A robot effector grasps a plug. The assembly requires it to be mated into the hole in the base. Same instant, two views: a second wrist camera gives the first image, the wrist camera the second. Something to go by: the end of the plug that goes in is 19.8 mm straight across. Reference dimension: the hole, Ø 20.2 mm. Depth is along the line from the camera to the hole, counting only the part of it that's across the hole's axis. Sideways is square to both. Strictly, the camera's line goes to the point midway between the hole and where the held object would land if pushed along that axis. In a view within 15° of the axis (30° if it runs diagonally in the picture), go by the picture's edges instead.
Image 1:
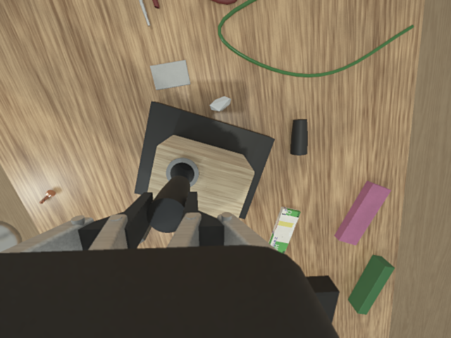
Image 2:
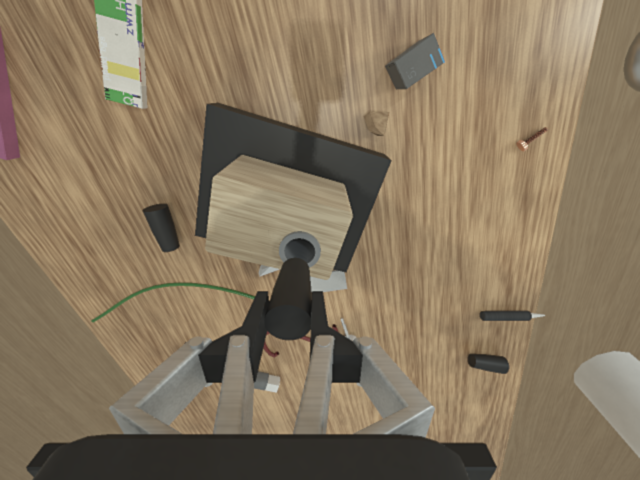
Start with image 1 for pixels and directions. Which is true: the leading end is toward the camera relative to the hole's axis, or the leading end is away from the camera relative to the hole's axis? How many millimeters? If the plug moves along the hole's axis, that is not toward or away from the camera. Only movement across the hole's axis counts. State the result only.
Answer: away, 1 mm

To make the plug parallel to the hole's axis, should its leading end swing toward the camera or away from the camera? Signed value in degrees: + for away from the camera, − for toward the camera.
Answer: 0

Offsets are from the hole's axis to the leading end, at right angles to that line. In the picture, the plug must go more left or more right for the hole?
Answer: More left
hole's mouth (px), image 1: [182, 173]
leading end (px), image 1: [179, 186]
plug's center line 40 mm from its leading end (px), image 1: [167, 214]
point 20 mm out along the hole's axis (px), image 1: [178, 182]
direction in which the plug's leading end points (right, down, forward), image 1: [-0.07, -0.30, 0.95]
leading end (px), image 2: [295, 269]
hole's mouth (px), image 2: [299, 252]
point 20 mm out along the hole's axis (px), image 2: [297, 269]
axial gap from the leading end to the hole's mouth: 23 mm
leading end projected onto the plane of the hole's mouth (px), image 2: [298, 249]
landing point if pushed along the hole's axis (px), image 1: [183, 175]
